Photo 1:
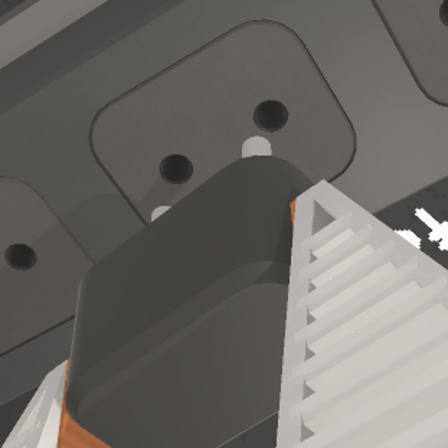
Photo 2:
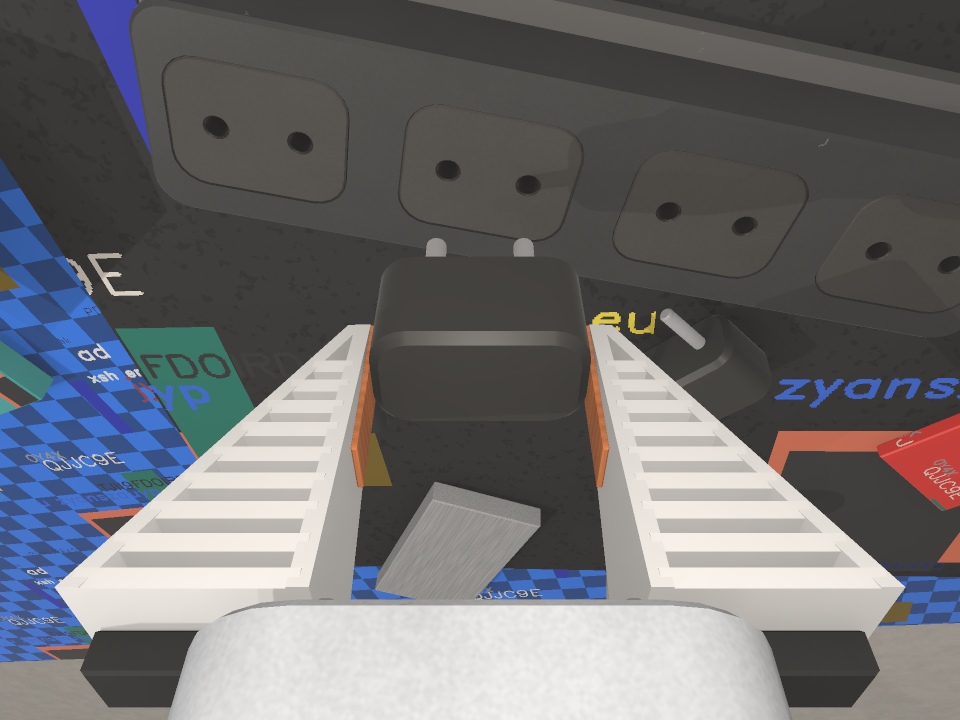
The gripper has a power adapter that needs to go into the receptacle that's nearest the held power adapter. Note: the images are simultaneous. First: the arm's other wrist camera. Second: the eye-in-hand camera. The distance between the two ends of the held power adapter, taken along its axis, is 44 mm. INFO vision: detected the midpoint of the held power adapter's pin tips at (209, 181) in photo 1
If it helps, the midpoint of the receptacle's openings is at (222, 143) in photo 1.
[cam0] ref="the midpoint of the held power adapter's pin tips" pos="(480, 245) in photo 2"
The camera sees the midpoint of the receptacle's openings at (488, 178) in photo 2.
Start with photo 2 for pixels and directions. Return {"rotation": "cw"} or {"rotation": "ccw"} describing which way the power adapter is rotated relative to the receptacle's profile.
{"rotation": "ccw"}
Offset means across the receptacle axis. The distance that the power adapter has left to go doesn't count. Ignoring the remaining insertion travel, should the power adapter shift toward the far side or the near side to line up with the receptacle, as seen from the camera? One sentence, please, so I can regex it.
It should shift toward the near side.
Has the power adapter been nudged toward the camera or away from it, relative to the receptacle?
Away from it
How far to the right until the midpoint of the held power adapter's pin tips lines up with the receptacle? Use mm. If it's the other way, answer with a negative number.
0
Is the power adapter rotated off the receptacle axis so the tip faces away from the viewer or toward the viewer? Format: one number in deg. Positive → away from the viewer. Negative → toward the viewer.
5.8
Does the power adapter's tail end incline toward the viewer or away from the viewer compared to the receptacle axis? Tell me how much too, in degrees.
toward, 5.8°
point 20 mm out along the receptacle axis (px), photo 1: (222, 201)
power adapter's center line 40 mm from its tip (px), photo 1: (211, 363)
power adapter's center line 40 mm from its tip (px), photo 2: (480, 370)
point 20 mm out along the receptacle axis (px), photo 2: (482, 232)
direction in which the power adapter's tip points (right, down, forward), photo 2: [0.00, -0.68, 0.73]
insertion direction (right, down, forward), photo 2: [0.07, -0.74, 0.66]
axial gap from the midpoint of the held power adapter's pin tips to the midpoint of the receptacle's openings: 20 mm
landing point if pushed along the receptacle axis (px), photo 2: (485, 191)
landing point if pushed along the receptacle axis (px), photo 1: (210, 125)
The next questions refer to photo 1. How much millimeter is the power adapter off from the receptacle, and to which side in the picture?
2 mm to the left
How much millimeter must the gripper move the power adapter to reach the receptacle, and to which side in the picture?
2 mm to the right
